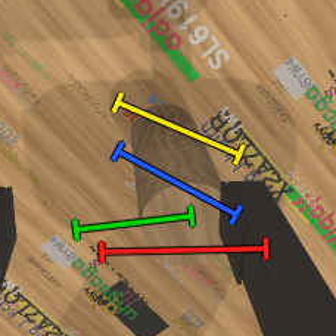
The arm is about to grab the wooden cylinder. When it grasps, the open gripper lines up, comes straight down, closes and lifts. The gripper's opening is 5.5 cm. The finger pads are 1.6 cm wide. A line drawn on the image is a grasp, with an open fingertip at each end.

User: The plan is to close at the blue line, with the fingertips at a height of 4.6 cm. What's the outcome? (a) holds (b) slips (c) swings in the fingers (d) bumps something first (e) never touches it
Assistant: a
